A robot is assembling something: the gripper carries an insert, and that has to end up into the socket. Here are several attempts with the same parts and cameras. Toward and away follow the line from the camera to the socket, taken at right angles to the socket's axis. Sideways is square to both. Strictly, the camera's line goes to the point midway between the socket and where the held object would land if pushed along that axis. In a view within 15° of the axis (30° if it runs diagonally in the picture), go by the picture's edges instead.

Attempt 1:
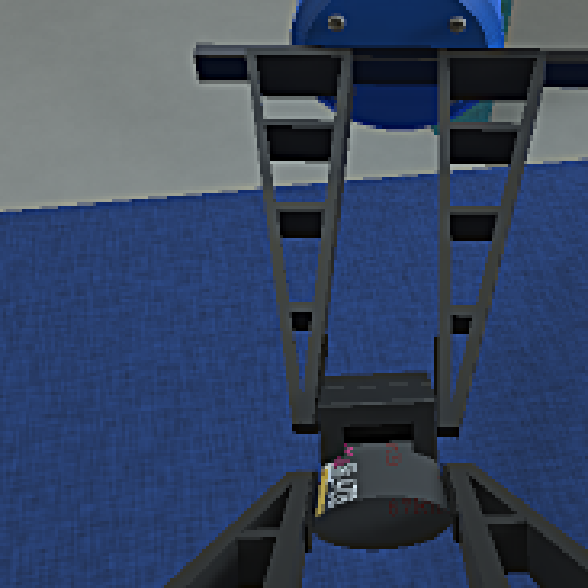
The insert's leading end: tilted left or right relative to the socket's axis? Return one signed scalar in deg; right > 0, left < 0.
0
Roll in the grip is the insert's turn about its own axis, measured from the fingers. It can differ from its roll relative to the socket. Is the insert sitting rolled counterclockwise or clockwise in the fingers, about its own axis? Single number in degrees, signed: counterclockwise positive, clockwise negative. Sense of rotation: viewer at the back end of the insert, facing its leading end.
0
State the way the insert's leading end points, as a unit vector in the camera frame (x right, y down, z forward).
[-0.04, 0.01, 1.00]
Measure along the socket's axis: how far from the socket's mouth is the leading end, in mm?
8 mm

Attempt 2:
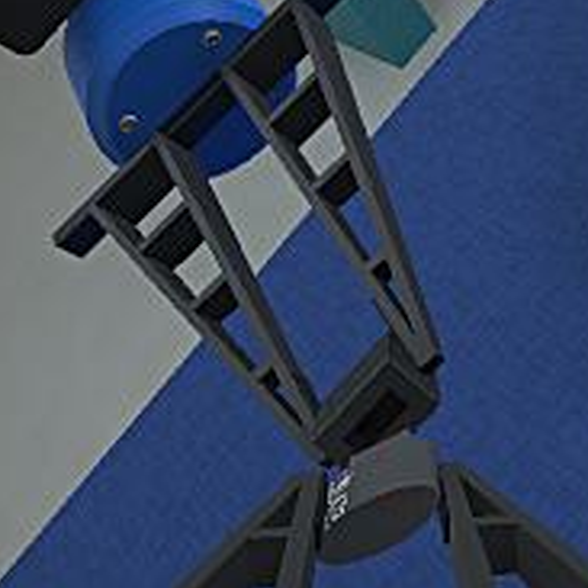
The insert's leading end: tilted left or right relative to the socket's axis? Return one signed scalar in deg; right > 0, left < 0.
+1
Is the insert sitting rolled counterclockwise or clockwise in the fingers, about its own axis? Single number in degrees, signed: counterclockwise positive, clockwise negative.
+25
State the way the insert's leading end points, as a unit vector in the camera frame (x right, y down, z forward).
[0.01, -0.01, 1.00]
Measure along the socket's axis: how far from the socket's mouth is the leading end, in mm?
10 mm

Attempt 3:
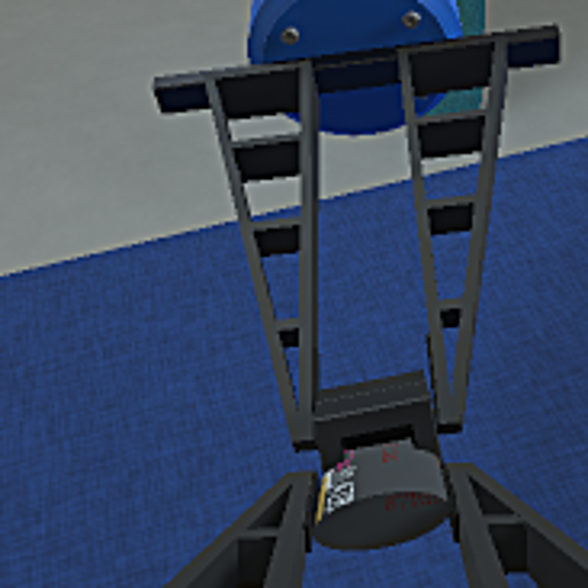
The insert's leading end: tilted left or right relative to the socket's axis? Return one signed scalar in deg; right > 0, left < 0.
0
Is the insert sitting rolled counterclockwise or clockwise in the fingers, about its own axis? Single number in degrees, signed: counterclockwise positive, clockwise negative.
+8
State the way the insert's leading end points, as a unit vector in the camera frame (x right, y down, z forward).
[-0.03, 0.03, 1.00]
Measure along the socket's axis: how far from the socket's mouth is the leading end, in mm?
4 mm

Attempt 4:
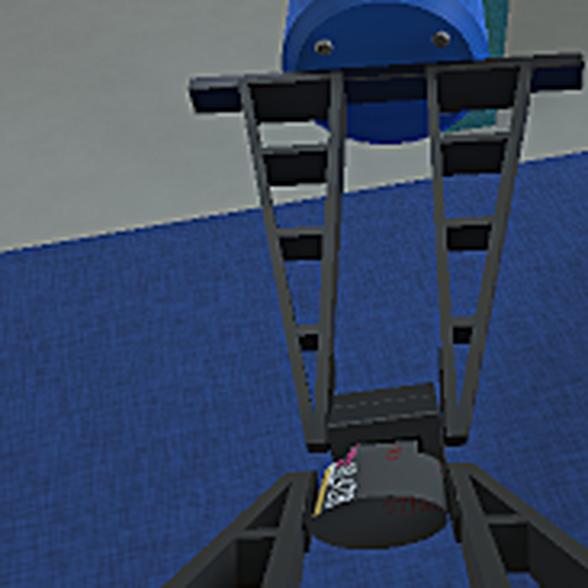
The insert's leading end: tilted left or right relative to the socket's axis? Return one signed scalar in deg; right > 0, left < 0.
+2
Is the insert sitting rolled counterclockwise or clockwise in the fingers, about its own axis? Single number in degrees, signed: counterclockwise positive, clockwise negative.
+2
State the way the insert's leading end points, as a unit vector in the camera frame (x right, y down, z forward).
[0.01, 0.01, 1.00]
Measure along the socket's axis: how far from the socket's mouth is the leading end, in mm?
15 mm

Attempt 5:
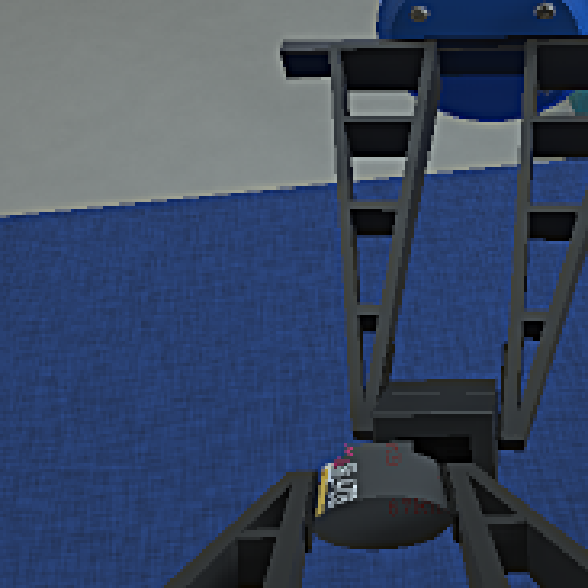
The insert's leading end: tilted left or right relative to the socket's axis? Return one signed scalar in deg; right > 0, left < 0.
-9
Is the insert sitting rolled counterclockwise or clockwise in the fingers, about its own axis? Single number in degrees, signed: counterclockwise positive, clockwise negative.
0
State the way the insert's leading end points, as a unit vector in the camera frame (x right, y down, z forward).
[-0.04, 0.01, 1.00]
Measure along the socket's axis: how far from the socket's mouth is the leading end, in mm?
3 mm

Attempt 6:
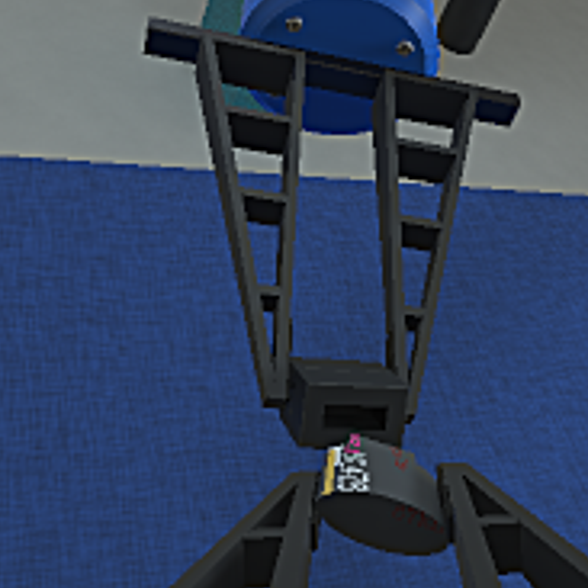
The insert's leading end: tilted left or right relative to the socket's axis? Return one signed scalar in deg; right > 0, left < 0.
+15
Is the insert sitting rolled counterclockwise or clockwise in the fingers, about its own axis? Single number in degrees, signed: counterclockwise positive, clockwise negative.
-20
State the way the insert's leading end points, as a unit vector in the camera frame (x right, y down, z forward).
[-0.04, 0.01, 1.00]
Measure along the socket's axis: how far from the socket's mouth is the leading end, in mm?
25 mm

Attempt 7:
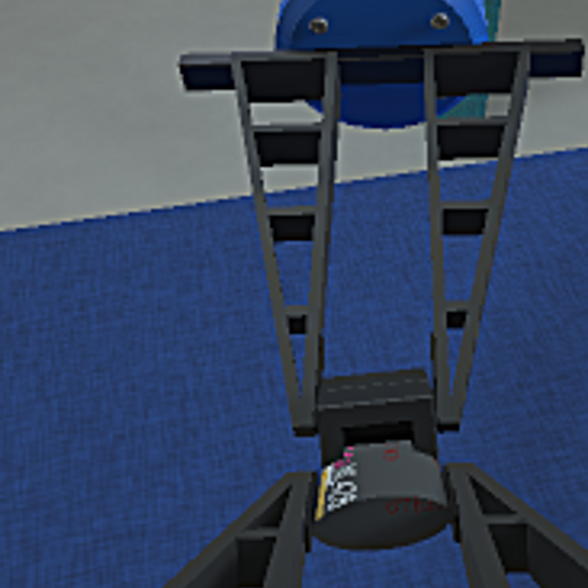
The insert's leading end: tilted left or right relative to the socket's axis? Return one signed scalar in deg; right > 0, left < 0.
0
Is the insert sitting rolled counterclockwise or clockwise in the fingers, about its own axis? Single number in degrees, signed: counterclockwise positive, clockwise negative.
+3
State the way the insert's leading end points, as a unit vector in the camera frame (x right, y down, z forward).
[-0.04, 0.01, 1.00]
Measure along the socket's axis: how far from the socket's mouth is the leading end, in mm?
9 mm
